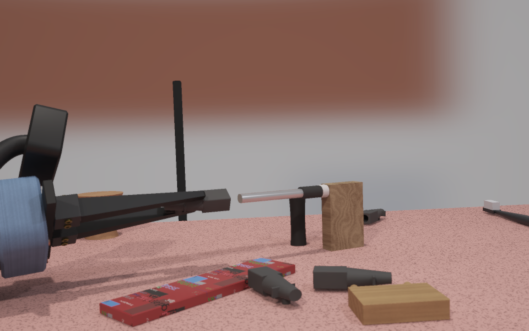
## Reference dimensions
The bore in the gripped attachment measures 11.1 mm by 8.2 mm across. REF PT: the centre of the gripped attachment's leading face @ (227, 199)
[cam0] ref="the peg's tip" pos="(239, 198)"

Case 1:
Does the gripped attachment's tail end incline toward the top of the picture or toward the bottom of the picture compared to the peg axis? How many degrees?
0 deg
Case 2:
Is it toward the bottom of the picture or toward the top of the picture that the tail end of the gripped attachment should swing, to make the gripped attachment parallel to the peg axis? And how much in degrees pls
0 deg
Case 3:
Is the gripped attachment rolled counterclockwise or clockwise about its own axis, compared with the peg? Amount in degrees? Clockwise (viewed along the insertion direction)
clockwise, 28 deg
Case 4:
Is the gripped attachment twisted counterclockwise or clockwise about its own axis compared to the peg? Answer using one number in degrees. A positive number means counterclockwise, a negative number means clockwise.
-28
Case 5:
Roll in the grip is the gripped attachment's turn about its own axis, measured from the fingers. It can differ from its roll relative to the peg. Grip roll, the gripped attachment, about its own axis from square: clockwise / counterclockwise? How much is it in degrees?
counterclockwise, 31 deg
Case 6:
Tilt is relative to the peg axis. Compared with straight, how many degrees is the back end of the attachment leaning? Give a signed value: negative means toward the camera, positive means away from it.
+6°
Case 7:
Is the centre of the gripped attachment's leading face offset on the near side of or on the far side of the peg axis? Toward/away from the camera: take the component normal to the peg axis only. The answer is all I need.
near side
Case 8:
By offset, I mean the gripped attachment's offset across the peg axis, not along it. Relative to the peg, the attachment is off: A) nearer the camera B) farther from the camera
A
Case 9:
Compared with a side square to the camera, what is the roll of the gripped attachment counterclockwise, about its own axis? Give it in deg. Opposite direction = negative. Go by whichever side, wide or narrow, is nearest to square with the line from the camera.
-35
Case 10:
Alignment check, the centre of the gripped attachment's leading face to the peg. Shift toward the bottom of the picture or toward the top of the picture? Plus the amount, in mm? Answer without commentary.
down, 0.3 mm
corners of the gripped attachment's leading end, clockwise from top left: (226, 187), (231, 198), (229, 211), (224, 200)
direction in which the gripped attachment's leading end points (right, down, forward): [0.94, -0.06, 0.34]
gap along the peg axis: 12.3 mm
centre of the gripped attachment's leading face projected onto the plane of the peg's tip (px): (241, 198)
